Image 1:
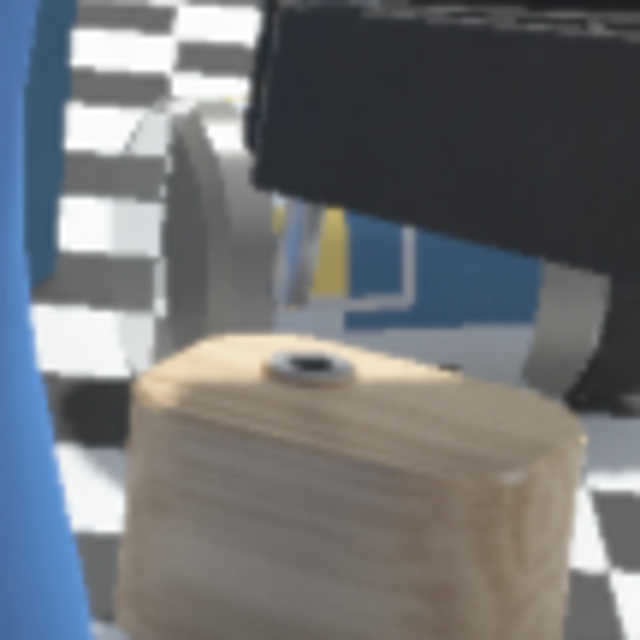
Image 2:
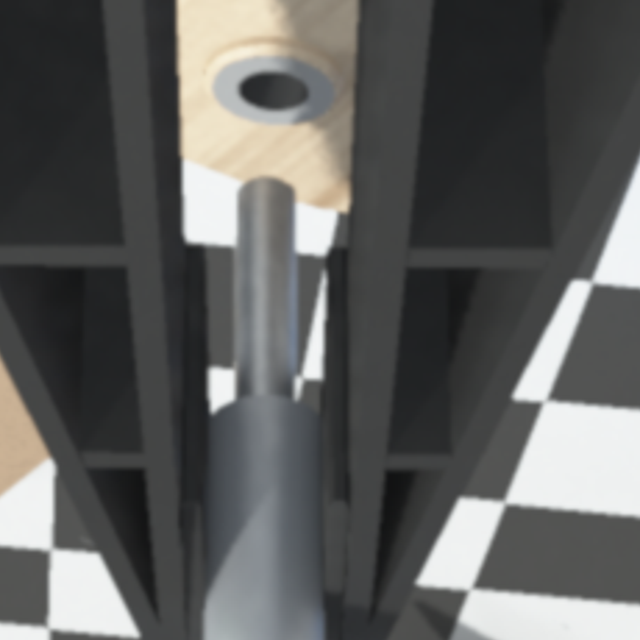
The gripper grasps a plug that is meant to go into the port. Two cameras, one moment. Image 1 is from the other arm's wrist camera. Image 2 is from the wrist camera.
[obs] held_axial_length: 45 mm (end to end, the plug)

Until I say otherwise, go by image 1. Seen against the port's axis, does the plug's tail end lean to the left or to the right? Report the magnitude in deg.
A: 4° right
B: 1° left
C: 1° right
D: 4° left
A
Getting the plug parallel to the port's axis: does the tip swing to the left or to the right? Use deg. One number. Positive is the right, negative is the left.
4
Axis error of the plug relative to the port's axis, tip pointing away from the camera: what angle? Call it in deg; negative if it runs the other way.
3
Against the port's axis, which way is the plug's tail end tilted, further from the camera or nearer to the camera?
Nearer
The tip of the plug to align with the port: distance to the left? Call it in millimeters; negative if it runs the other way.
-3
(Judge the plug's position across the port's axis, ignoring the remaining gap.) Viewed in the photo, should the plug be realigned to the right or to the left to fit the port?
Right
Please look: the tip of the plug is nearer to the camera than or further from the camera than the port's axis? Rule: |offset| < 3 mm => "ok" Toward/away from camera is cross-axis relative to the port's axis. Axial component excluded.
ok
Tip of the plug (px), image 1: [288, 304]
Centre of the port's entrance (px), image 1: [310, 363]
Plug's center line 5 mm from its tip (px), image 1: [296, 255]
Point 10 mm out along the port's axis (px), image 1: [320, 263]
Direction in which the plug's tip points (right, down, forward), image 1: [-0.16, 0.93, 0.32]
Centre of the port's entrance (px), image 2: [273, 90]
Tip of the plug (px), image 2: [266, 187]
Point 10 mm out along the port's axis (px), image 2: [263, 222]
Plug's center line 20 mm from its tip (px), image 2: [265, 452]
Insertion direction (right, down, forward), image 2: [0.07, -0.93, 0.36]
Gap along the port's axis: 6 mm
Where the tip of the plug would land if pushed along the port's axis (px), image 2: [272, 112]
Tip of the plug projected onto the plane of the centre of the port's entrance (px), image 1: [283, 361]
